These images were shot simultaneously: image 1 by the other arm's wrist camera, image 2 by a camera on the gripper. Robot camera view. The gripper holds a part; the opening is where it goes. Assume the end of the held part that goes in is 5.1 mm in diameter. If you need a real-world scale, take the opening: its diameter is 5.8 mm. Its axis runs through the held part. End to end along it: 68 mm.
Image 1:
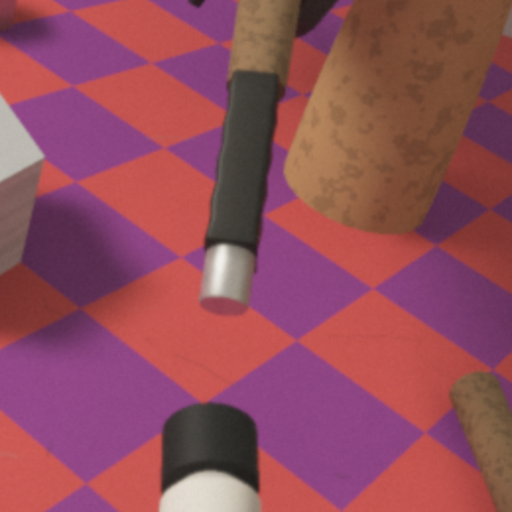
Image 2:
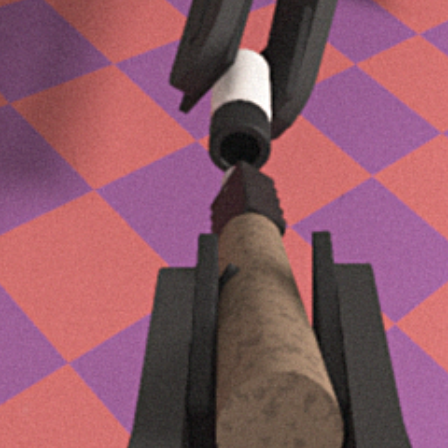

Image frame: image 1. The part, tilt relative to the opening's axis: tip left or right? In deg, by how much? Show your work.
Tip at (223, 306)
30 mm back along its center line: (260, 59)
If it were straight, that would be at (219, 118)
The difference has a component of 40.5 px right
At about 8.75 px/mm, that's 40.5 / 8.75 = 4.6 mm
Its back end leans asin(4.6 / 30) = 9° that way, so its tip points left
=> left, 9°
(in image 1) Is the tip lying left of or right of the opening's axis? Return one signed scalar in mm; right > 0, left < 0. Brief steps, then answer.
Tip at (223, 306), opening at (209, 428)
Gap along the axis ≈ 12.9 mm
Pushed straight in, it lands at (225, 410)
Its miss has a component of 16.2 px right
Scale that way ≈ 10.85 px/mm
Offset = 16.2 / 10.85 = 1.5 mm
=> +1.5
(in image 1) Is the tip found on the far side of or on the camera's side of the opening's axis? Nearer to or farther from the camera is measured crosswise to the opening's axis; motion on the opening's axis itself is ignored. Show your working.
Image 1: tip at (223, 306), opening at (209, 428)
Image 2: tip at (240, 184), opening at (239, 150)
Let g be the gap along the axis, d the offset away from image 1's camera, and s the offset to the right in image 1
s ≈ 1.5 mm
In image 1 it looks 12.0 mm out along the axis: 0.81 g - 0.59 d + 0.01 s = 12.0
In image 2 it looks 4.3 mm out along the axis: 0.54 g + 0.71 d - 0.45 s = 4.3
Solving: g = 12.8 mm, d = -2.7 mm
=> camera's side
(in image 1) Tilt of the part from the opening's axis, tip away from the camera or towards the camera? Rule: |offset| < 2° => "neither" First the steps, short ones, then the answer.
Tip at (223, 306)
30 mm back along its center line: (260, 59)
If it were straight, that would be at (219, 118)
The difference has a component of 68.3 px towards the camera
At about 7.09 px/mm, that's 68.3 / 7.09 = 9.6 mm
Its back end leans asin(9.6 / 30) = 19° that way, so its tip points away from the camera
=> away
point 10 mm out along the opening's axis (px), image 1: (208, 346)
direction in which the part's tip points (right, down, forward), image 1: [-0.14, 0.89, -0.43]
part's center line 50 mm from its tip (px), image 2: (263, 331)
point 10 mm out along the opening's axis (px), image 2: (238, 192)
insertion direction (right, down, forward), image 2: [-0.02, -0.40, 0.92]
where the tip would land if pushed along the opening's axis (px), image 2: (241, 131)
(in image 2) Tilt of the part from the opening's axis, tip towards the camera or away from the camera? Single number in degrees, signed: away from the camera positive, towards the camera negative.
+21
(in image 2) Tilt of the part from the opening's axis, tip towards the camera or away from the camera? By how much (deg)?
away, 21°
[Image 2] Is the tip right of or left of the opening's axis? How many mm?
right, 0.2 mm
